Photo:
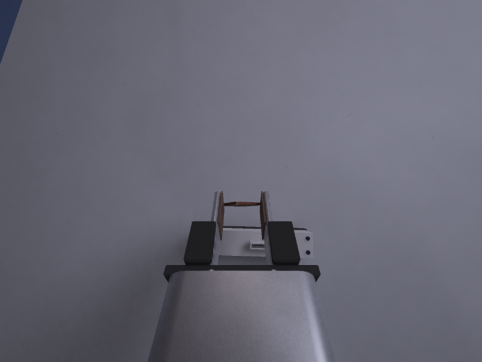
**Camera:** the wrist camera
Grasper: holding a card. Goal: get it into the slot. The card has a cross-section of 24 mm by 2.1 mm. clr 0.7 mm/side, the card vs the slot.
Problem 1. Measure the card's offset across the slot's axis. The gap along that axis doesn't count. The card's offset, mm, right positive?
-31.0 mm
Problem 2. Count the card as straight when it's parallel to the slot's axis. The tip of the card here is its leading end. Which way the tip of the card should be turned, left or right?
It should be turned to the right.
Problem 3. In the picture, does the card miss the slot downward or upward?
It misses upward in the picture.
